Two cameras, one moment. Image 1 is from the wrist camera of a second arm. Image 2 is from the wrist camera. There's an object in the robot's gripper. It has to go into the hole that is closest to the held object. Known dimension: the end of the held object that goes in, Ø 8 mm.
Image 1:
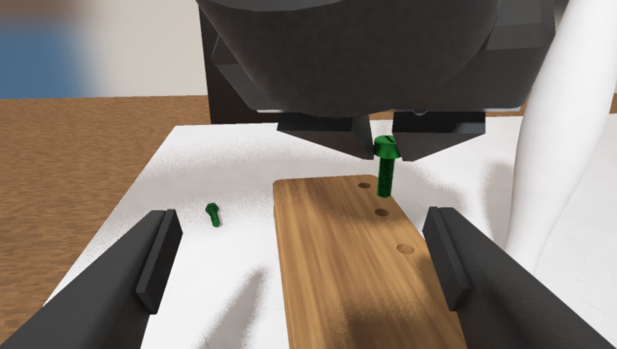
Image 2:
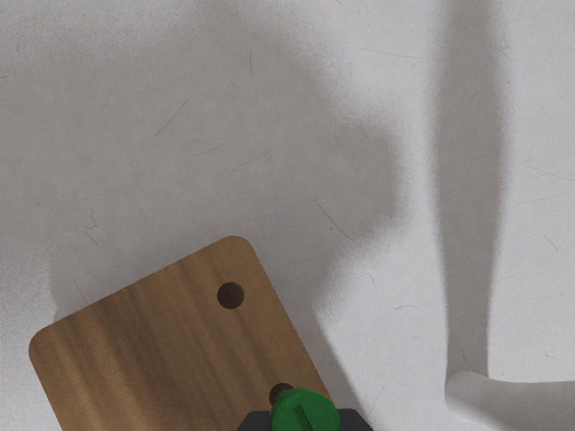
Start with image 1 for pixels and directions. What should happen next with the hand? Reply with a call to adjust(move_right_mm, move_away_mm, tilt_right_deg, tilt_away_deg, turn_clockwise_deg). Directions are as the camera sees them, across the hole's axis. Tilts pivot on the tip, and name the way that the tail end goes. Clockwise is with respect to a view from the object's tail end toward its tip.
adjust(0.0, 0.1, 0, 0, 0)
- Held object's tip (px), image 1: x=383, y=194
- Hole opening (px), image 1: x=381, y=212
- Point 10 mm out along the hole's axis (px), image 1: x=383, y=196
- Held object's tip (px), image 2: x=287, y=403
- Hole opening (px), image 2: x=282, y=397
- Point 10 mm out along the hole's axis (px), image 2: x=287, y=402
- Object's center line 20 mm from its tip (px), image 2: x=298, y=417
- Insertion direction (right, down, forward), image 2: [-0.13, 0.19, 0.97]
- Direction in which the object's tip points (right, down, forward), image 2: [-0.13, 0.19, 0.97]
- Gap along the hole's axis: 11.2 mm
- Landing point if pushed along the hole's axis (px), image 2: x=282, y=397
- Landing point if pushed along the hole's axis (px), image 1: x=381, y=212
